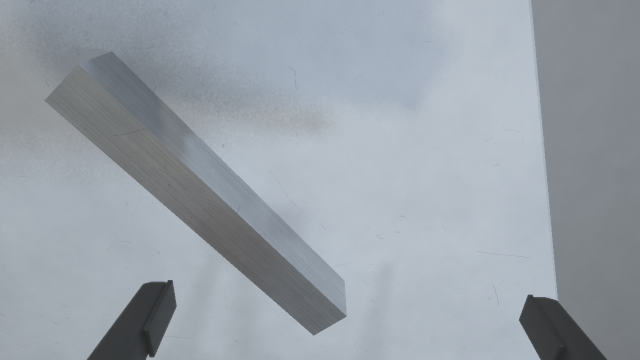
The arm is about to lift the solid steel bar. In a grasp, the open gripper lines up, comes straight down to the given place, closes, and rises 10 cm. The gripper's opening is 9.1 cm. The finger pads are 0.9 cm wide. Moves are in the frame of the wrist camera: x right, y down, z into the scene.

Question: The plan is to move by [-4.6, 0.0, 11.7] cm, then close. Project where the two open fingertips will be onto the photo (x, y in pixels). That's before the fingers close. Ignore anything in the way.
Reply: [166, 234] and [332, 241]

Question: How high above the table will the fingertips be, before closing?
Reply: 1.8 cm

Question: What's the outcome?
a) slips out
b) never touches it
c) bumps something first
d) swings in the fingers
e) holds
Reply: d

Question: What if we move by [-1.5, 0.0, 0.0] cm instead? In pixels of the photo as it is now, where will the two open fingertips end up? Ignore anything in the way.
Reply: [117, 292] and [465, 306]

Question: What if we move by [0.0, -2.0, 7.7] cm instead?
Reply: [236, 200] and [437, 209]

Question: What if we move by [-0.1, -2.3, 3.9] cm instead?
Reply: [211, 198] and [467, 209]

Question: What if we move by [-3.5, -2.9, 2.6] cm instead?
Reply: [95, 181] and [376, 193]

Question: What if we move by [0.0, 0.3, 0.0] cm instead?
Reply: [175, 304] and [522, 318]

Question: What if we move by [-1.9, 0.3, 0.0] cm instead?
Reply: [100, 303] and [448, 317]

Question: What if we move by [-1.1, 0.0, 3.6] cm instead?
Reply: [181, 264] and [441, 274]
